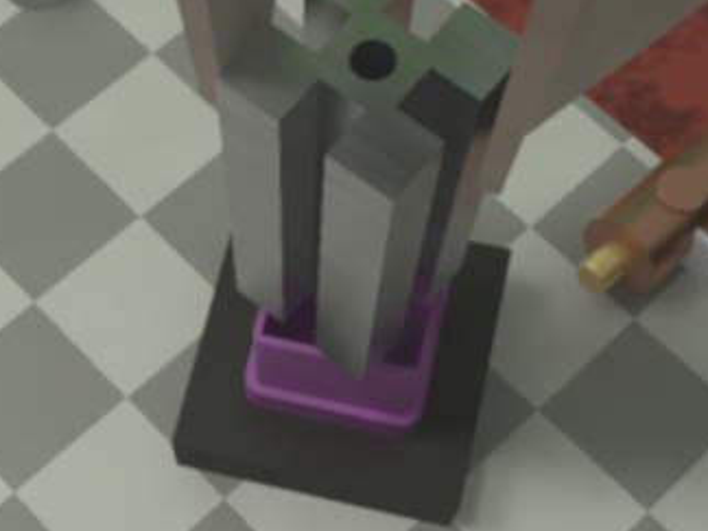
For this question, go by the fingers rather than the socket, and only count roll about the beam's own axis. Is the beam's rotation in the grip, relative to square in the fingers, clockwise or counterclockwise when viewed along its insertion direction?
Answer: Clockwise
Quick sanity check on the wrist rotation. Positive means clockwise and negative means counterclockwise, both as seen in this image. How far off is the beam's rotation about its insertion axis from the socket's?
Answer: 26°
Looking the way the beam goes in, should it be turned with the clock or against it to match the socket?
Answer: Against it
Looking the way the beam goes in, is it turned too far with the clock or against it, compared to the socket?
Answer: With it
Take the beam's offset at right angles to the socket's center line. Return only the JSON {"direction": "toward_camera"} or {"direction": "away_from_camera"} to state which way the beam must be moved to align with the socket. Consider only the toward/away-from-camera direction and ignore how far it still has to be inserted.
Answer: {"direction": "away_from_camera"}
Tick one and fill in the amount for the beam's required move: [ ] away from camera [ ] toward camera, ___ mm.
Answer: Away from camera, 2 mm
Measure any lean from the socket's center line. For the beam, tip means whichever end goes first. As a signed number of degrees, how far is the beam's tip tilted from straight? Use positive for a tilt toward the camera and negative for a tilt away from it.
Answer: -2°
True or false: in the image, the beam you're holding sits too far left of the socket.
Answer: True
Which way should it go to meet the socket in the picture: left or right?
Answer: Right
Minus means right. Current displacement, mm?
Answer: 1 mm
